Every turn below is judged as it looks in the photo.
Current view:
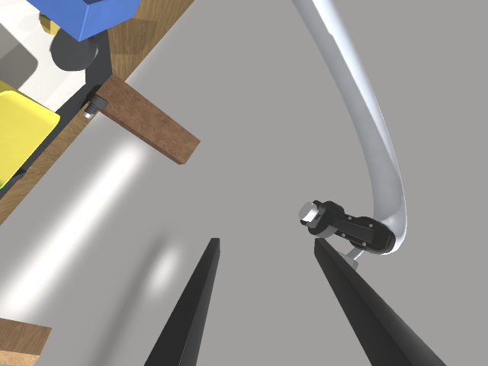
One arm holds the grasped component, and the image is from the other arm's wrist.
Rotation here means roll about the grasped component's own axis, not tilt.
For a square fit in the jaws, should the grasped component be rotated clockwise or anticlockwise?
anticlockwise

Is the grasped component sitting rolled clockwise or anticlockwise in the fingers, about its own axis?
clockwise
